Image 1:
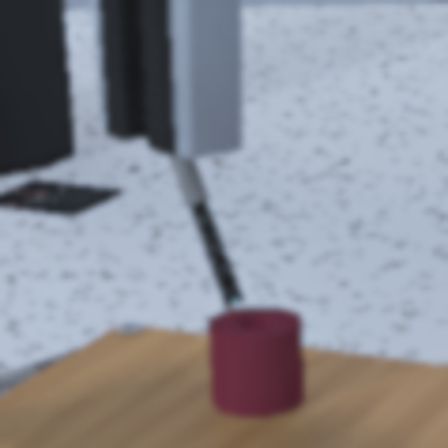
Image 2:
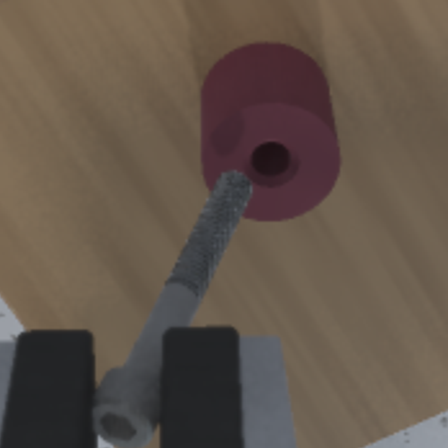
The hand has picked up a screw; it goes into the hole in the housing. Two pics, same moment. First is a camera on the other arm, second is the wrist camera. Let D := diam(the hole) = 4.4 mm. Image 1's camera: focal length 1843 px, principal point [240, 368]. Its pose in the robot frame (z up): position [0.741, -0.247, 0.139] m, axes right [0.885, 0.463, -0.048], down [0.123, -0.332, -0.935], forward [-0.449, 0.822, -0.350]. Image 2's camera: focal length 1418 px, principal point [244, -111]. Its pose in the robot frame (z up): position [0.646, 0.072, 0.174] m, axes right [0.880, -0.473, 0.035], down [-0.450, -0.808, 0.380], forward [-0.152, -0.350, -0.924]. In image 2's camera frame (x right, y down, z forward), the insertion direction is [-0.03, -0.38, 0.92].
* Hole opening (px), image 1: [254, 321]
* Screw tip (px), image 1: [234, 303]
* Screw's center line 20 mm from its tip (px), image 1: [190, 183]
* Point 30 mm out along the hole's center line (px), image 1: [245, 133]
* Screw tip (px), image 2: [235, 184]
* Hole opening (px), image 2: [271, 163]
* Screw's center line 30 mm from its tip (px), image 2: [128, 404]
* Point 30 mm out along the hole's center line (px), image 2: [289, 355]
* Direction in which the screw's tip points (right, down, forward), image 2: [0.31, -0.48, 0.82]
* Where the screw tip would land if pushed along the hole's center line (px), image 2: [235, 172]
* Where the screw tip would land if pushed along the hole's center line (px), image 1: [235, 316]
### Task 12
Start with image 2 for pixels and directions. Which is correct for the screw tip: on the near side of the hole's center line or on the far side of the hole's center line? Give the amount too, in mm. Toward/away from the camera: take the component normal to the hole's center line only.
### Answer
Far side, 0.8 mm
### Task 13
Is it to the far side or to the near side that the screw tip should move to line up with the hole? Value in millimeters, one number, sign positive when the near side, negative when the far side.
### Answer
0.8
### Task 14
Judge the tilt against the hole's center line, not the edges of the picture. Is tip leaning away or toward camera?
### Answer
toward
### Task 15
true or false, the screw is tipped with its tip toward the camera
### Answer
true
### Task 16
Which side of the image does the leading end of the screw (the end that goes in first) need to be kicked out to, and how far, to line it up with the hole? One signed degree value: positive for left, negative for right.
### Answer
20°
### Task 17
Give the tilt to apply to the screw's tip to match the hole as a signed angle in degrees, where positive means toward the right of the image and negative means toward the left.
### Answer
-20°
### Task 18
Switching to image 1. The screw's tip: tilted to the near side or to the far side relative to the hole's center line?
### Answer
Near side
